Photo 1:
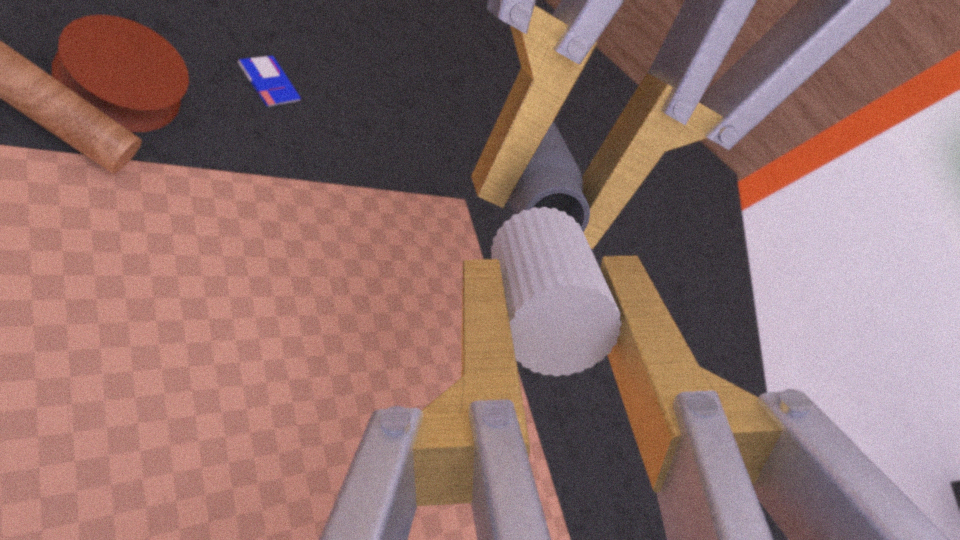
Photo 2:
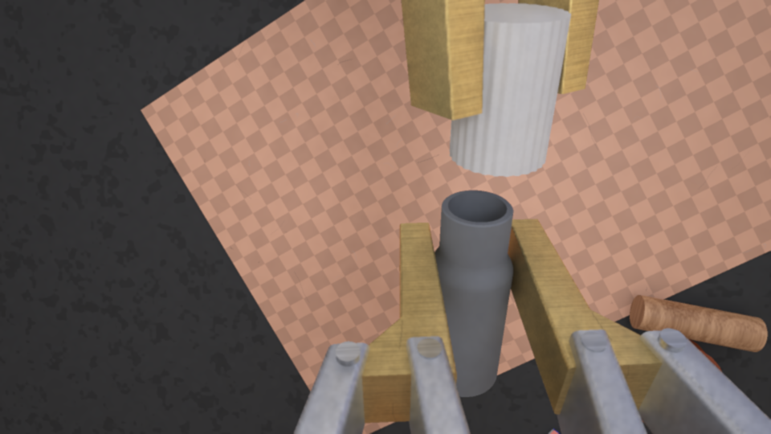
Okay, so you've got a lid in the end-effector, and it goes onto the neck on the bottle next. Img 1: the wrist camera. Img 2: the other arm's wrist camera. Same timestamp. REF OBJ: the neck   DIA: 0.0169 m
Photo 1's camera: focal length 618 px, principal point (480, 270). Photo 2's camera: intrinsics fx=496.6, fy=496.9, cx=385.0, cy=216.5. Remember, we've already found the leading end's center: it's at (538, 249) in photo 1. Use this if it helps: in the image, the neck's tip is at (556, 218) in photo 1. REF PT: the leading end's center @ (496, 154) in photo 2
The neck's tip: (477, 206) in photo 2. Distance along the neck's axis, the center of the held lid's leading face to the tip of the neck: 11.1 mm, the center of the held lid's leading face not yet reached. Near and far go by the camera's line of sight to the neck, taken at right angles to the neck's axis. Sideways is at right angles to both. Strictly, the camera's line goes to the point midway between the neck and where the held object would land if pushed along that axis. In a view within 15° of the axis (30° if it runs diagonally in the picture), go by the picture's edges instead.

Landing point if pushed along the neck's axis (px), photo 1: (530, 226)

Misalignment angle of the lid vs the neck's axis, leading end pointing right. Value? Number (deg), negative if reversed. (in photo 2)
0

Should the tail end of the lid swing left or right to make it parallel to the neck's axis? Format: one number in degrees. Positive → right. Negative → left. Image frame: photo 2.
0
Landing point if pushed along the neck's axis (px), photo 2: (491, 196)
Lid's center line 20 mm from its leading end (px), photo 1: (553, 298)
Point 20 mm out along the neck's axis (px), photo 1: (573, 261)

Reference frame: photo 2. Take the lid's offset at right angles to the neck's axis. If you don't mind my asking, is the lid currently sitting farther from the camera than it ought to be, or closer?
farther

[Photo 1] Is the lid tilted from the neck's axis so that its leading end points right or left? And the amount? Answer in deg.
0 degrees
